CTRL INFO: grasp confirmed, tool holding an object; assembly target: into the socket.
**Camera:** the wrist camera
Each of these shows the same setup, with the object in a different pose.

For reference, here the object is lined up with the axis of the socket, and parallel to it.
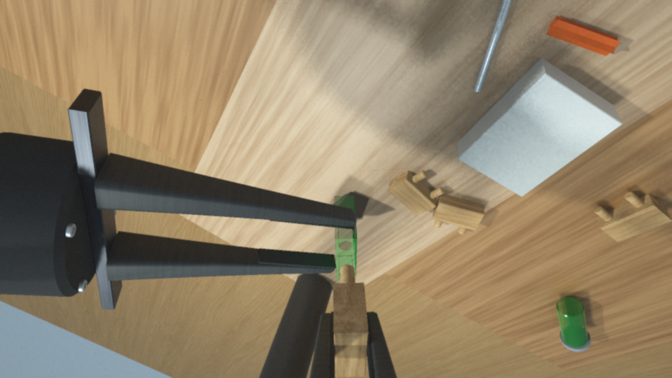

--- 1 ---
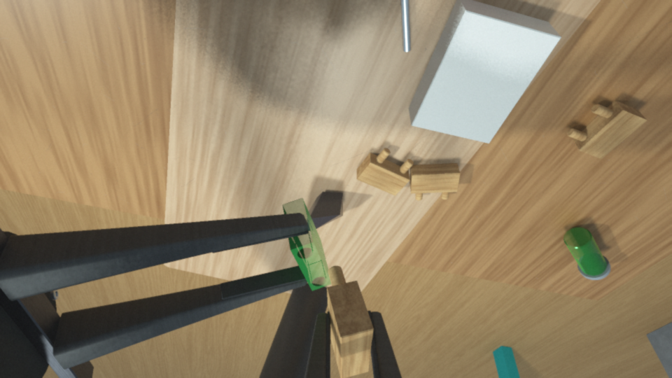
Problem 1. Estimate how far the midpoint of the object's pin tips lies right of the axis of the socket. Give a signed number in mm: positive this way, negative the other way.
8
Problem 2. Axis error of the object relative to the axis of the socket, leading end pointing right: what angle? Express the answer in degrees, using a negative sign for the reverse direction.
-1.2
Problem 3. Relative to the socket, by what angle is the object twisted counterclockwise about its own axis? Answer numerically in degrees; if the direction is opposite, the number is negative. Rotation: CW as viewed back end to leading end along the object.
-12.9
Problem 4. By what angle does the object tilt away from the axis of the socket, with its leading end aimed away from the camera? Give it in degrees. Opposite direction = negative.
-2.5
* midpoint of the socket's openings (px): (312, 268)
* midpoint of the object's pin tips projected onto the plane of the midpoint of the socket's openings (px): (333, 277)

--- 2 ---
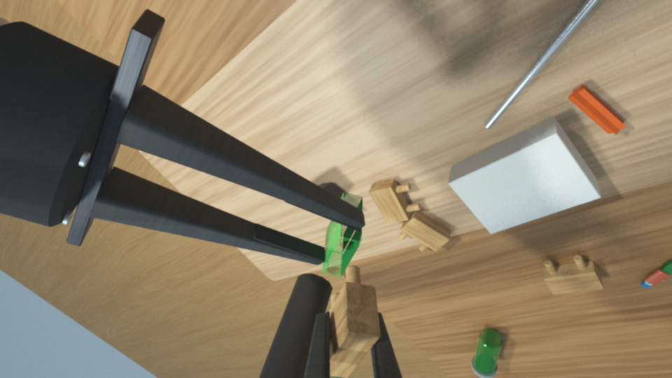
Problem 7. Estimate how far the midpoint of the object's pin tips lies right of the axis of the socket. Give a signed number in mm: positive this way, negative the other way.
3
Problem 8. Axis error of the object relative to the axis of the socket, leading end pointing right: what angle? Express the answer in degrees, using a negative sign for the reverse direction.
-4.7
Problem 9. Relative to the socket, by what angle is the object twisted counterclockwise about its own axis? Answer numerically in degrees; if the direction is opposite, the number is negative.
-0.4
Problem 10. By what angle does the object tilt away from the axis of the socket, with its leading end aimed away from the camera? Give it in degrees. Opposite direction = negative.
2.4
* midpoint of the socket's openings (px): (340, 258)
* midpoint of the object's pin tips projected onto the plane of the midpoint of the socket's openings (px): (346, 259)

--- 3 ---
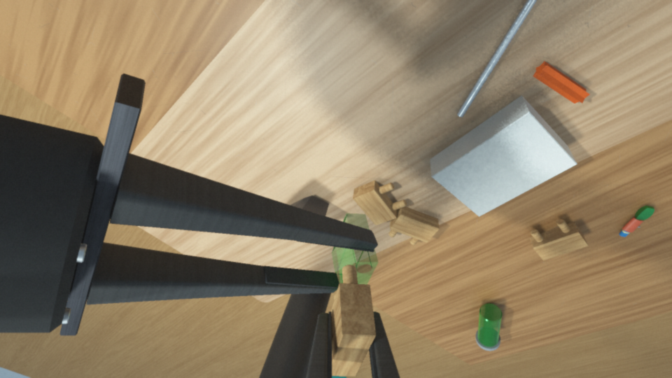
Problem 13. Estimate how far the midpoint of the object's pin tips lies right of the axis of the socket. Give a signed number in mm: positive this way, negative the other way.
-6
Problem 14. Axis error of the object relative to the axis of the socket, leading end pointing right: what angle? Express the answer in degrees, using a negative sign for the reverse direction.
6.0
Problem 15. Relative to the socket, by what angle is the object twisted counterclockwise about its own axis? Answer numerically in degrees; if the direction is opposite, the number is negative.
3.8
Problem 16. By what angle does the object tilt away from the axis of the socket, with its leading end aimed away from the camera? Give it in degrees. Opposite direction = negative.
2.3
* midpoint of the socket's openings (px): (358, 282)
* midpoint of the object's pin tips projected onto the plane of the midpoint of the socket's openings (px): (344, 281)
